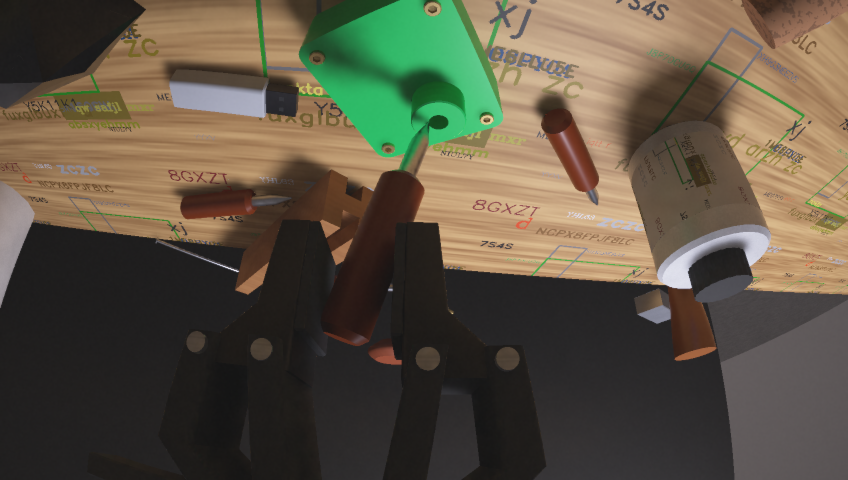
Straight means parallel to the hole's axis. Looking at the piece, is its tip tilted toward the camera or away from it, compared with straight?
toward
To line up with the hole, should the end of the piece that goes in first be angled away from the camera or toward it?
away
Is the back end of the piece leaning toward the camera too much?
No
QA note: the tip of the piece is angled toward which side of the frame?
Right
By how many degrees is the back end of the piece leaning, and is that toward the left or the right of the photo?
17°, toward the left.
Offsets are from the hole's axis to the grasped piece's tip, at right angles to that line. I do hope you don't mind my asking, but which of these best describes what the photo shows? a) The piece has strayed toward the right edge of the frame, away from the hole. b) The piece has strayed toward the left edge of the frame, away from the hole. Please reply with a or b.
b
